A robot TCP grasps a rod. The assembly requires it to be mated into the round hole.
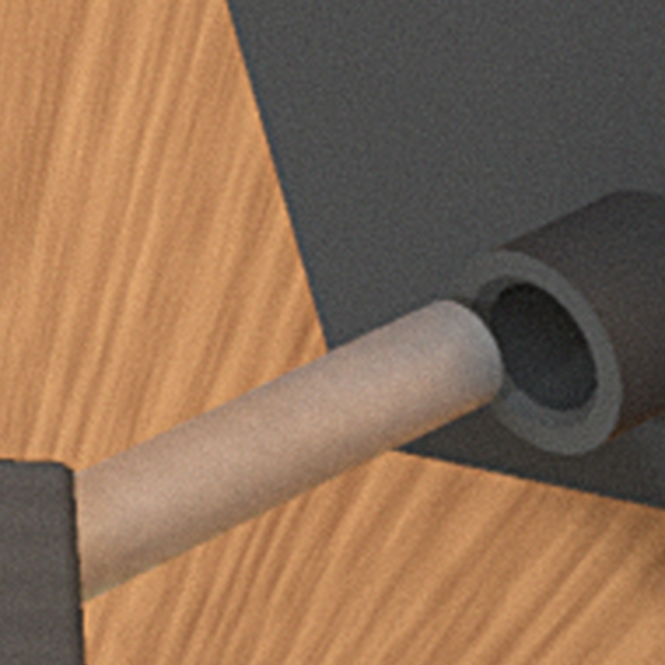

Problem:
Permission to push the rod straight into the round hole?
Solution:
Not yet. Move the rod 2.1 mm down in the image and 4.2 mm towards the camera. Then push it straight in.
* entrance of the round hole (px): (531, 353)
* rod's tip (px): (460, 352)
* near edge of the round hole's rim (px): (573, 333)
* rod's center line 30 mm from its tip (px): (90, 532)
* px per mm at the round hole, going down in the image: 15.5
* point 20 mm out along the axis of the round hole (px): (284, 475)
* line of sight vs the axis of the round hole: 53°
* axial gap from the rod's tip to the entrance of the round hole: 1.7 mm
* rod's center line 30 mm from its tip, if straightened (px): (90, 532)
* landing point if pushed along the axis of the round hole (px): (479, 342)
